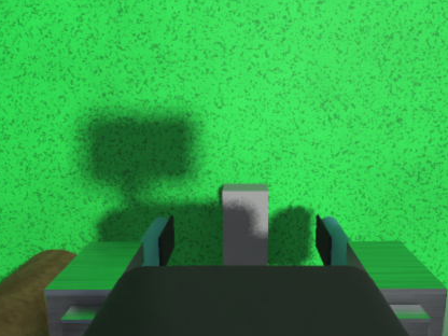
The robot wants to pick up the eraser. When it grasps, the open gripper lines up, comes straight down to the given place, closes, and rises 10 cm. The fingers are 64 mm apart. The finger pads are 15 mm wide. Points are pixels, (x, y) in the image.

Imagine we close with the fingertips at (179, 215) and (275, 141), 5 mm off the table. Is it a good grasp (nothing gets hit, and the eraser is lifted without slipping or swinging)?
No
